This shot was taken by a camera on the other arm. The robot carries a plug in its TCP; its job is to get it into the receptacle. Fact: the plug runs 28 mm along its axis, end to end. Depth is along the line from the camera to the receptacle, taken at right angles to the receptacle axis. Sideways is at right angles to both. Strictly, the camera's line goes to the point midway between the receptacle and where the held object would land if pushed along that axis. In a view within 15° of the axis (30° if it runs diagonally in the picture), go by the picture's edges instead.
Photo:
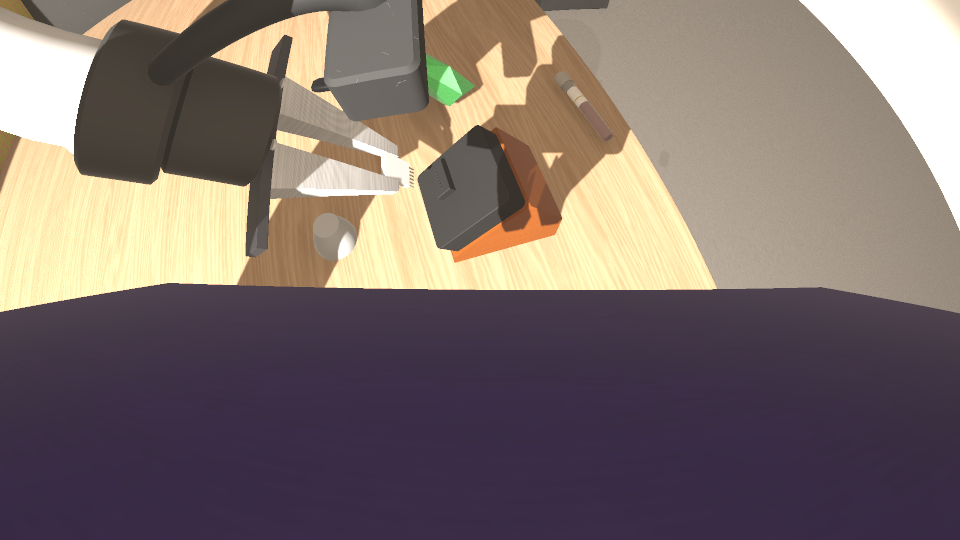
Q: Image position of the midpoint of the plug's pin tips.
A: (413, 178)
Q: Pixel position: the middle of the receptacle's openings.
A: (438, 178)
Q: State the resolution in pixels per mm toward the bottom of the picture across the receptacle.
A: 1.5
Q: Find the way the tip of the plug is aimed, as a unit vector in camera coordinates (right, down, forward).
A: [0.52, 0.13, 0.85]
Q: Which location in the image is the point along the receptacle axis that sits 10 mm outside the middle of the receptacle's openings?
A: (427, 175)
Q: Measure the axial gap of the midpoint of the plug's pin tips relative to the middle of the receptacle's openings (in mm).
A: 21.9
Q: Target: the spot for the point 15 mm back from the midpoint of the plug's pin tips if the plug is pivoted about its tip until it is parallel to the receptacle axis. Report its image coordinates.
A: (395, 173)
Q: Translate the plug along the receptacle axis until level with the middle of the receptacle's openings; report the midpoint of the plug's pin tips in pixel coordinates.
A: (437, 185)
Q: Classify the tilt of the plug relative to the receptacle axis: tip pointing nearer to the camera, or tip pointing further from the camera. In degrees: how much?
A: 6.2° further
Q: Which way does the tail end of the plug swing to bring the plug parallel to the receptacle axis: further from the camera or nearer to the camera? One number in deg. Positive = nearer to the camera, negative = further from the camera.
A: -6.2
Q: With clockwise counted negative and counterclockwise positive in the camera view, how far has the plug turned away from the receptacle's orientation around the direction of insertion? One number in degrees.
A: -15.6°
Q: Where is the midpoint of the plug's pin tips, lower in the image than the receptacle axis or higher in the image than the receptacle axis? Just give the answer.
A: lower
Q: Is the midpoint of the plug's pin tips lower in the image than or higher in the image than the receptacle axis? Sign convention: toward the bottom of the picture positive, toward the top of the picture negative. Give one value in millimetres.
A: +4.9
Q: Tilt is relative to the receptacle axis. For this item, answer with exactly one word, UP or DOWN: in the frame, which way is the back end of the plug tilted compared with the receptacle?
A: UP
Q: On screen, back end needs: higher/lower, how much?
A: Lower, 6.1°
